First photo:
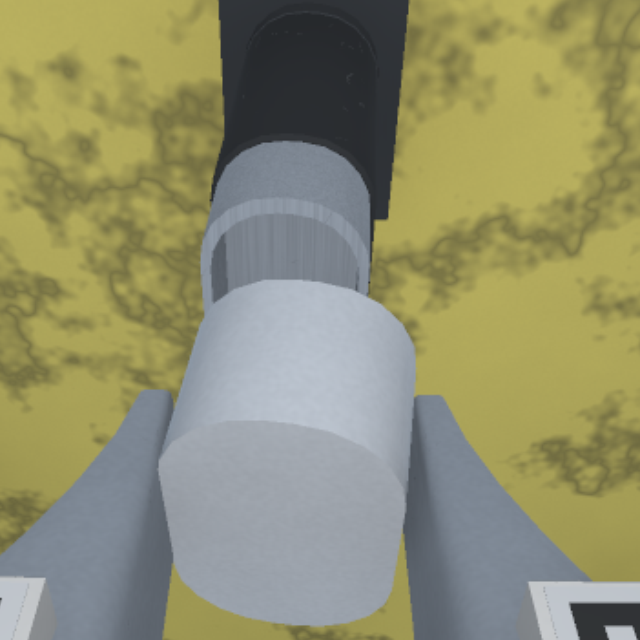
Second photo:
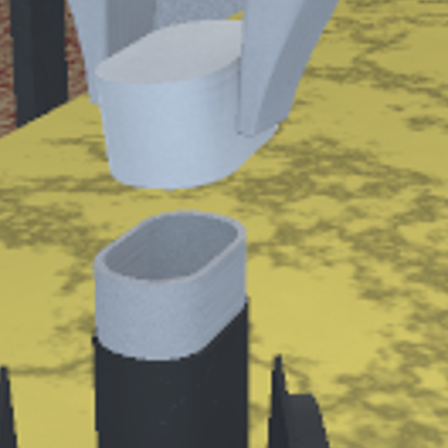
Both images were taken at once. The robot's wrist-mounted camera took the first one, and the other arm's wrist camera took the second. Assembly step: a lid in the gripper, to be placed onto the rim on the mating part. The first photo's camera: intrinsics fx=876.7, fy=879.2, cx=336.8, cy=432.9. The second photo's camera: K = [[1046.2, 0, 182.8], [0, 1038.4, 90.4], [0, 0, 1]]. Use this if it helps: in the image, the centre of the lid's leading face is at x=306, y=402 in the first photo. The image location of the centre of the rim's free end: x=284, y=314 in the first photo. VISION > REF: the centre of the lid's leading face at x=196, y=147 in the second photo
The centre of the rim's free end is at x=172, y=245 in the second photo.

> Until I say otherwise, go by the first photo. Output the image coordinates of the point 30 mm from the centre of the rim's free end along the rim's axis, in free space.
x=264, y=474
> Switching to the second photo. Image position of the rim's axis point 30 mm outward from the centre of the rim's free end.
x=170, y=98
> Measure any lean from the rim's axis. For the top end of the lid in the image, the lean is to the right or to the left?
left
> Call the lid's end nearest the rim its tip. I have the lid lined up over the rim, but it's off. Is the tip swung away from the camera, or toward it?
Away from the camera.
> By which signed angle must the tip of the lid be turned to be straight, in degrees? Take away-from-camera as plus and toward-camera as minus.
-3°
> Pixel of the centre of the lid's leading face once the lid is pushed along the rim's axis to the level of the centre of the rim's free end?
x=197, y=244
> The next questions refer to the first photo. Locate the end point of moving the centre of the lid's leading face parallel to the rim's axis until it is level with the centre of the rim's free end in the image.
x=314, y=302
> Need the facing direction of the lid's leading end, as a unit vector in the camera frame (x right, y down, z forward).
[0.11, -0.77, 0.63]
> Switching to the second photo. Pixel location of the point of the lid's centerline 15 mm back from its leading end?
x=187, y=73
